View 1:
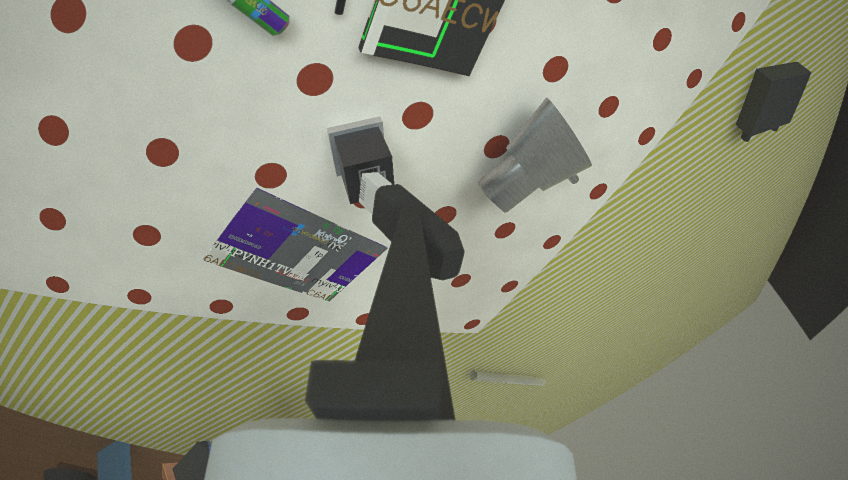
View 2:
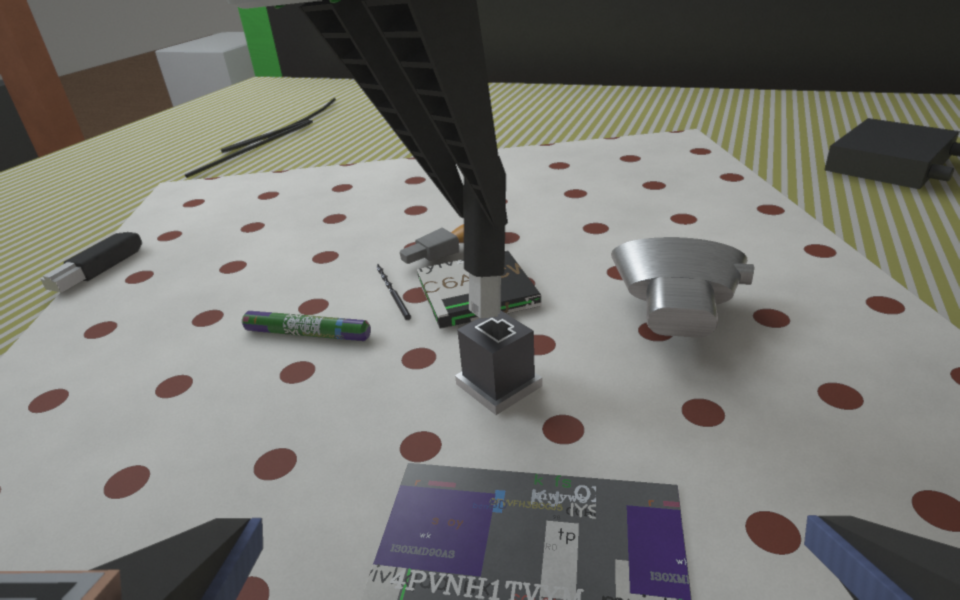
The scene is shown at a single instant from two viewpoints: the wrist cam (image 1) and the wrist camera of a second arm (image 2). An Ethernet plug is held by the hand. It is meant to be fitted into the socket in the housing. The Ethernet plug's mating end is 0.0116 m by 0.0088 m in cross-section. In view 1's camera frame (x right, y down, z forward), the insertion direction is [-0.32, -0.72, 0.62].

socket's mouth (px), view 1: (370, 180)
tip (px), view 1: (367, 186)
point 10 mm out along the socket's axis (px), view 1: (376, 197)
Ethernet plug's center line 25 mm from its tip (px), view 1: (400, 217)
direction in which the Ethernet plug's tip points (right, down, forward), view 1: [-0.54, -0.50, 0.68]
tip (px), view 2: (483, 313)
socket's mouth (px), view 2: (495, 329)
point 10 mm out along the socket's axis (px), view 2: (493, 306)
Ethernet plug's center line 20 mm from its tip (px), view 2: (483, 258)
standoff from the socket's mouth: 0.0066 m
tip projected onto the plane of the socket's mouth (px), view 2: (484, 328)
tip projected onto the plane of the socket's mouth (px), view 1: (364, 175)
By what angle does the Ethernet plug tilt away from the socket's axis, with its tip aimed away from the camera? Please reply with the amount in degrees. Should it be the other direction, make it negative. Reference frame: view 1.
9
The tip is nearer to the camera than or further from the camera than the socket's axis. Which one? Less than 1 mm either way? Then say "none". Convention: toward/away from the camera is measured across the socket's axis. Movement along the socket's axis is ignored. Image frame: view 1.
nearer
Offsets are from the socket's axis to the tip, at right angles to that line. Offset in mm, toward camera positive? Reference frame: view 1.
3.6 mm
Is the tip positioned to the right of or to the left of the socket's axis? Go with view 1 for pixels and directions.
left
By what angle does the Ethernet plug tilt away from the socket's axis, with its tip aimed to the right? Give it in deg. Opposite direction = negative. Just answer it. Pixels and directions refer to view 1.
-16
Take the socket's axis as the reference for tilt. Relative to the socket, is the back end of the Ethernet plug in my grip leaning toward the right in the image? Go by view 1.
Yes
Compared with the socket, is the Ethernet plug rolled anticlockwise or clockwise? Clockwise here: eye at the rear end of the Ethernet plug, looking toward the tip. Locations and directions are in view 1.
clockwise
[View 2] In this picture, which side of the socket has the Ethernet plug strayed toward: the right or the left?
It has strayed toward the left.
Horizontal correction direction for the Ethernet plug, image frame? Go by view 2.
right
